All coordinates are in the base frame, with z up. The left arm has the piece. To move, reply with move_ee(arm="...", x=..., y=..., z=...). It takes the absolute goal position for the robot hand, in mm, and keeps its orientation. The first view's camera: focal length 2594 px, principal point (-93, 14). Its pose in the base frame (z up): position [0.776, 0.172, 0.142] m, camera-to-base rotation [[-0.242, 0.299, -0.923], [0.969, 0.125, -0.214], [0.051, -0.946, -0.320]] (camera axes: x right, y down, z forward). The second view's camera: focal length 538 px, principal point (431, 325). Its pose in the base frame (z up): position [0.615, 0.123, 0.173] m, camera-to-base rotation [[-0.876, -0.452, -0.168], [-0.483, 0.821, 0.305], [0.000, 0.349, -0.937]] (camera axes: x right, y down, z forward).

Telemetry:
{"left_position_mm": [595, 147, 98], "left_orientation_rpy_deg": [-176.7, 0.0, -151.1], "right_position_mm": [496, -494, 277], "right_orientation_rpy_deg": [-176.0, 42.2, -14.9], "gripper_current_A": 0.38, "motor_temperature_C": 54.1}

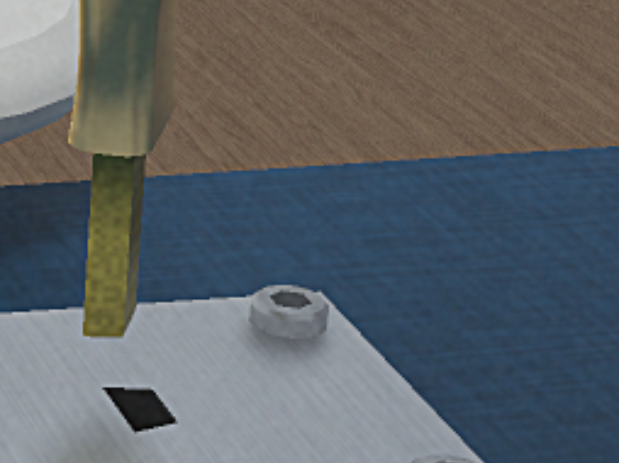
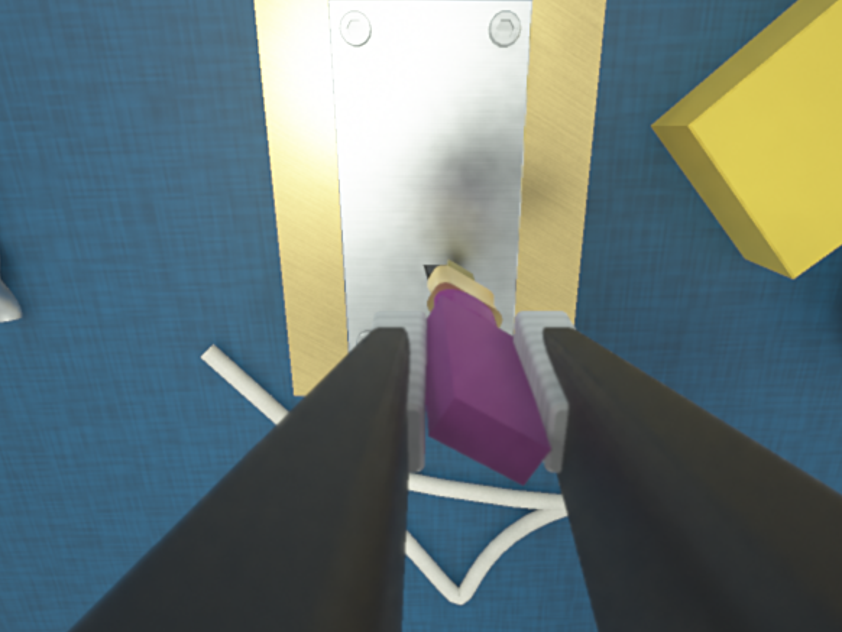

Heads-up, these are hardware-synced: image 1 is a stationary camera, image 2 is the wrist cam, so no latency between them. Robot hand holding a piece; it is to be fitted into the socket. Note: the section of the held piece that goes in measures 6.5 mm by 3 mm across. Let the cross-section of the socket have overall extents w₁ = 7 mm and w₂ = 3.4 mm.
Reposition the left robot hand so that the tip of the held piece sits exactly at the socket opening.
move_ee(arm="left", x=598, y=150, z=93)
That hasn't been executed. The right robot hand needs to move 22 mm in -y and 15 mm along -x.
move_ee(arm="right", x=481, y=-516, z=277)
